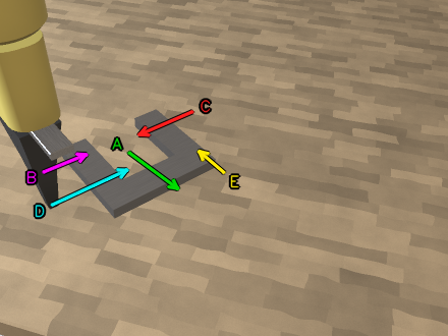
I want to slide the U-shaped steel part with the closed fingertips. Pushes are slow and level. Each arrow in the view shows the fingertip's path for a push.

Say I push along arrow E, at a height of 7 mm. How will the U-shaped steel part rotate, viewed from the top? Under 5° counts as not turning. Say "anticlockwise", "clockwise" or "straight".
anticlockwise
